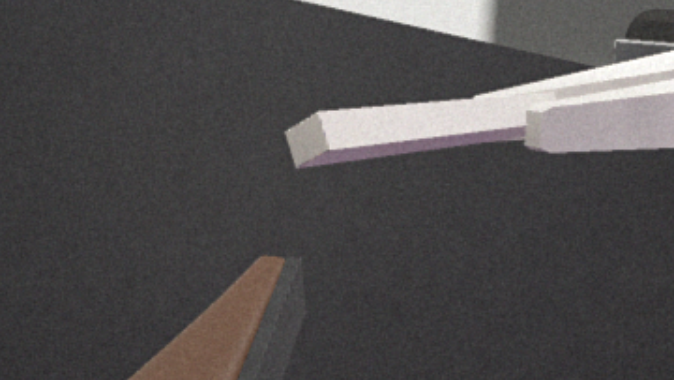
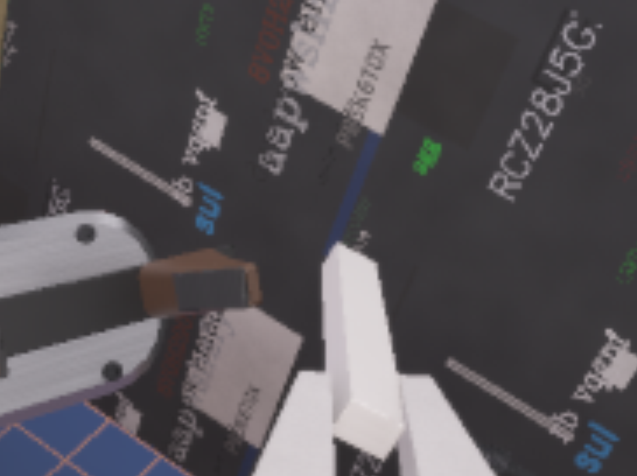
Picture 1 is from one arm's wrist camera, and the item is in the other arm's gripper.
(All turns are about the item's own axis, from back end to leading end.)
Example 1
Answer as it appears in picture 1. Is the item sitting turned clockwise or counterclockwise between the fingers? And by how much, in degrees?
counterclockwise, 27°

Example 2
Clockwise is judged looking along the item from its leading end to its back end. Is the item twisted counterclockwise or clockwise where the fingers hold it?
counterclockwise

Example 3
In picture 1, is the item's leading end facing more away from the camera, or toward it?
toward
